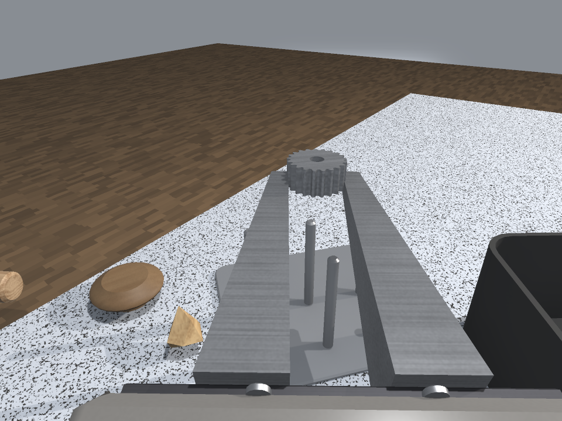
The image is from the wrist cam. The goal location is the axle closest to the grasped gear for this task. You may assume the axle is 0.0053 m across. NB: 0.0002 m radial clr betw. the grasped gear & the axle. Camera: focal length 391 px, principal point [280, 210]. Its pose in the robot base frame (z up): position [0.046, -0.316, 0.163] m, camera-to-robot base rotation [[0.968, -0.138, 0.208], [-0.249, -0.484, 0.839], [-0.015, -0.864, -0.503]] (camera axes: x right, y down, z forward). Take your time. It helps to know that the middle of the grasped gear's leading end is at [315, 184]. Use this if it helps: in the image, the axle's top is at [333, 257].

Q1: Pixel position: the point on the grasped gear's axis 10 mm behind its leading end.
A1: [316, 161]

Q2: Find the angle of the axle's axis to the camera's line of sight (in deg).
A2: 53

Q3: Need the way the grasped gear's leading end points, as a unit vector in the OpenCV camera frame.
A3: [0.00, 0.87, 0.49]

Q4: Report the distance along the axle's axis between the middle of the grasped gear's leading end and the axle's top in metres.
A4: 0.0341 m

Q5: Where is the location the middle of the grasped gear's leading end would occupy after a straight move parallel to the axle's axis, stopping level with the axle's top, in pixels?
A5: [313, 253]

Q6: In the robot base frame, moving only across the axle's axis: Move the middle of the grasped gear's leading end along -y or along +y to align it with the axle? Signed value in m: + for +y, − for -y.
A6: -0.0054

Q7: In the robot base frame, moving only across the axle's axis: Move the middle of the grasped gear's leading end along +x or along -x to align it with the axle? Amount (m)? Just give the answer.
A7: 0.0074 m +x

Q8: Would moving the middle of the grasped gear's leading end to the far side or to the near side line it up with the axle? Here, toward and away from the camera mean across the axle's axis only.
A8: Near side

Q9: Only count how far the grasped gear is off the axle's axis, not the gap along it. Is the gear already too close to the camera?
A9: No

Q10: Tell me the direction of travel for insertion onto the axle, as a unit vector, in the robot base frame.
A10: [0.00, 0.00, -1.00]

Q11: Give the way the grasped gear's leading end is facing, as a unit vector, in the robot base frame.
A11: [-0.02, -0.02, -1.00]
